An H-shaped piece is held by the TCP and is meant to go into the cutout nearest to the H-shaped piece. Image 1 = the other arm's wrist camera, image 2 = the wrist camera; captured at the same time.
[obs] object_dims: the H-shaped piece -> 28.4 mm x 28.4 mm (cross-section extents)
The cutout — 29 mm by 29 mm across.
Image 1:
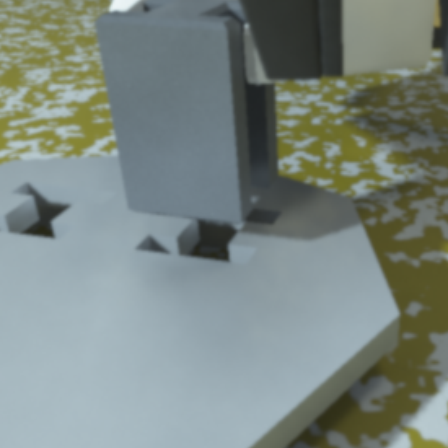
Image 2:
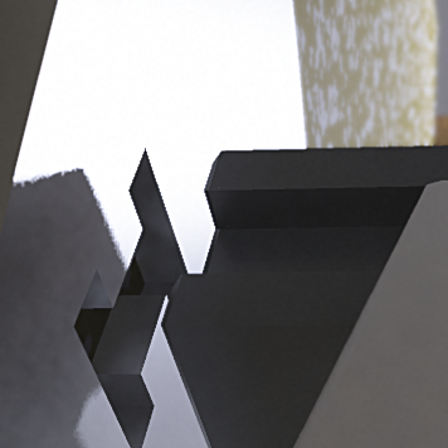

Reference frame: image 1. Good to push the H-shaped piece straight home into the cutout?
Yes. It's lined up and straight, so slide it straight in.
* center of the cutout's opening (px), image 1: (212, 229)
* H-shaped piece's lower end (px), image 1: (208, 195)
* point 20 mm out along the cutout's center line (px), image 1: (204, 156)
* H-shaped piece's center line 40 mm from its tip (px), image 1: (190, 27)
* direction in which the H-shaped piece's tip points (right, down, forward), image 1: [-0.02, 0.83, 0.56]
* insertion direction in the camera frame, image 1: [-0.01, 0.83, 0.56]
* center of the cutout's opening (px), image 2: (141, 301)
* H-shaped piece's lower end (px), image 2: (210, 301)
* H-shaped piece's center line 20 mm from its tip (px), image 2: (357, 300)
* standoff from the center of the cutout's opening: 9.4 mm
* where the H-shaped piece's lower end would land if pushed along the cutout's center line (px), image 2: (141, 302)
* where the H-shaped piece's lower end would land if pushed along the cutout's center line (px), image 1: (211, 229)
